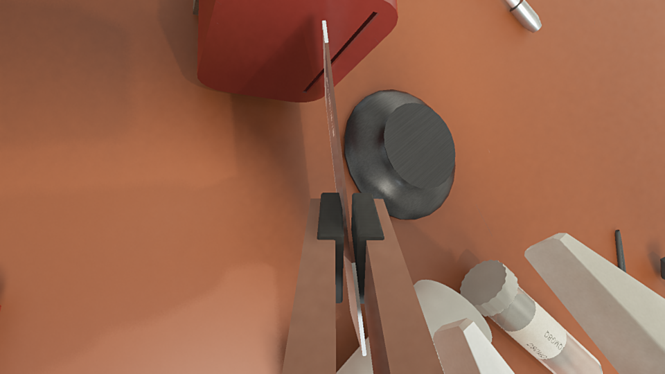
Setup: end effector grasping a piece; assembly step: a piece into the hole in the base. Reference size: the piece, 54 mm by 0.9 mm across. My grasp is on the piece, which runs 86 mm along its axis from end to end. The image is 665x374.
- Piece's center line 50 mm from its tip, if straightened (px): (331, 213)
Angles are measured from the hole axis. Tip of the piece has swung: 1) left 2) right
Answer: 1
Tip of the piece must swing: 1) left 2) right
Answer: 2
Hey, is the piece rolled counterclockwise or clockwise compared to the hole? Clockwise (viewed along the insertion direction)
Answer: Counterclockwise
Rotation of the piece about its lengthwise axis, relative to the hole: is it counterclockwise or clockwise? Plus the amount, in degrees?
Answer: Counterclockwise, 26 degrees
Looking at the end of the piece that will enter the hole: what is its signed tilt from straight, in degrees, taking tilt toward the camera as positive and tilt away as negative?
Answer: 3°
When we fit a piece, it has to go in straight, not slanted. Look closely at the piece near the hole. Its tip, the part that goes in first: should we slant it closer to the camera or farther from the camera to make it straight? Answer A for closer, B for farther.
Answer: B
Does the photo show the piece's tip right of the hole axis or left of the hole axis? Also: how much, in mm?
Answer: Left, 3.1 mm
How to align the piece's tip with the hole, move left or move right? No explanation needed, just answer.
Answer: Right
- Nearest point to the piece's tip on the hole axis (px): (334, 70)
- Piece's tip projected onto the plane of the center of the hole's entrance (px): (324, 56)
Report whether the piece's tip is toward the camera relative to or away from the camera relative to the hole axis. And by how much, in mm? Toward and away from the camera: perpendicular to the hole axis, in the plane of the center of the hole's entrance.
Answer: Toward, 2.8 mm
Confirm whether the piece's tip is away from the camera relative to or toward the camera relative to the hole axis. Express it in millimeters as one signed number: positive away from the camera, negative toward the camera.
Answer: -2.8
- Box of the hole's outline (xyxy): [304, 14, 376, 91]
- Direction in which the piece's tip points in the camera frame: [-0.12, -0.98, 0.13]
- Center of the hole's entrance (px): (333, 60)
